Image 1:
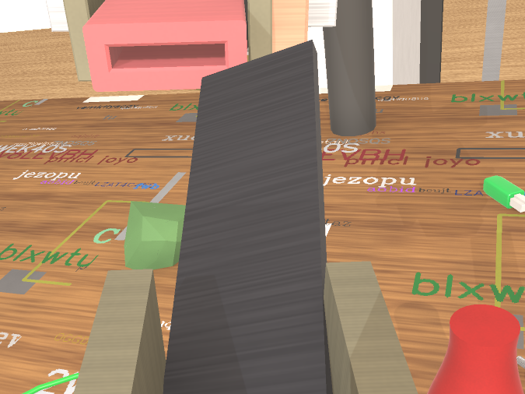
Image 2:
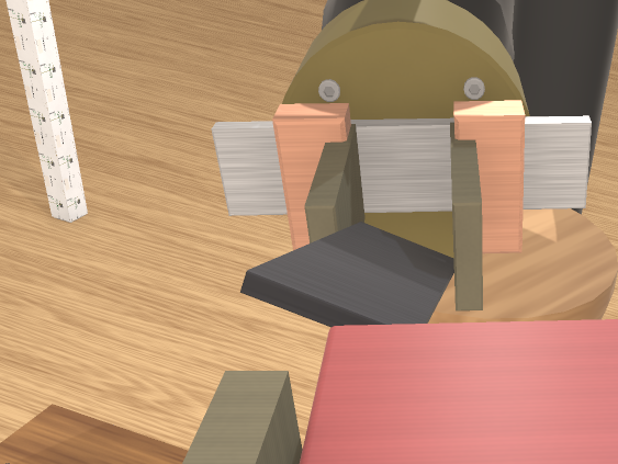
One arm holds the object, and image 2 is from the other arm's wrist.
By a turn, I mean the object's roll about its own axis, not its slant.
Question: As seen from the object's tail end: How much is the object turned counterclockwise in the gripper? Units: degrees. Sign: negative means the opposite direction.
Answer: 22.5
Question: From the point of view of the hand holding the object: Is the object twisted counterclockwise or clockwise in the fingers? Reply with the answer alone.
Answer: Counterclockwise
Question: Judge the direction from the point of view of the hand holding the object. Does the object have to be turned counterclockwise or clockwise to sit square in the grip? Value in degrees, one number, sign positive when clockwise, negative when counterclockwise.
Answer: 22.5
